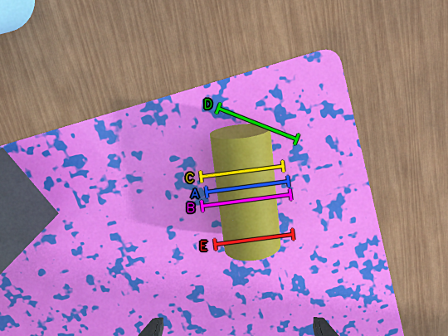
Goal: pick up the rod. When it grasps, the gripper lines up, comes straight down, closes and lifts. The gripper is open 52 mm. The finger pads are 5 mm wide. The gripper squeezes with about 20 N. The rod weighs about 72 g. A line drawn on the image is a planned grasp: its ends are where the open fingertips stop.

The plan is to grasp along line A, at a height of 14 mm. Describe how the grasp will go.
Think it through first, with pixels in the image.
Open fingertips: [206, 192] and [288, 181]
Way in: clear.
The fingers overlap it by 23 mm from their tips.
Width at the pads: 36 mm
Once gripped, the pads press on it head-on.
Weight: about 72 g
Center of mass: [246, 190], 1 mm horizontally from the middle of where it's gripped
The pads can hold that.
Answer: It's held firmly, and lifts cleanly.
